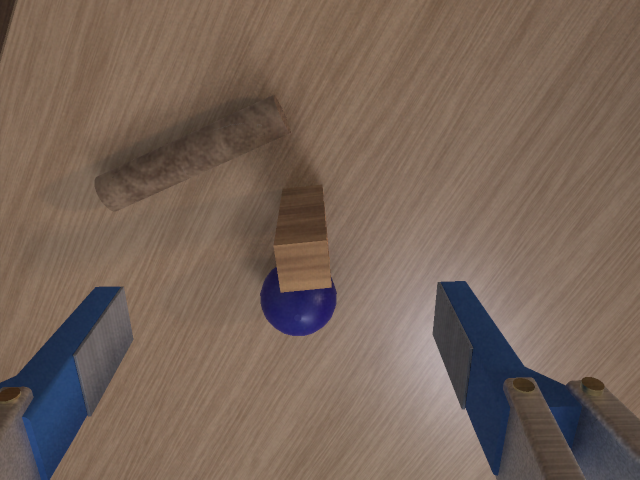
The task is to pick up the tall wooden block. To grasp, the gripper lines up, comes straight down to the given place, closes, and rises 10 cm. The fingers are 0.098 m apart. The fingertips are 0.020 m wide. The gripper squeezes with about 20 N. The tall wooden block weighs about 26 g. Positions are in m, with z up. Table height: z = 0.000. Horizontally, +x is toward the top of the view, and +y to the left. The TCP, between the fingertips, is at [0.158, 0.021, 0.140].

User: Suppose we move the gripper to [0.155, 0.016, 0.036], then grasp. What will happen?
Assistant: It's held firmly, and lifts cleanly.

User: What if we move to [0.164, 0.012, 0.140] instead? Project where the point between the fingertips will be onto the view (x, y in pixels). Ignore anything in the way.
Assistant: [310, 294]
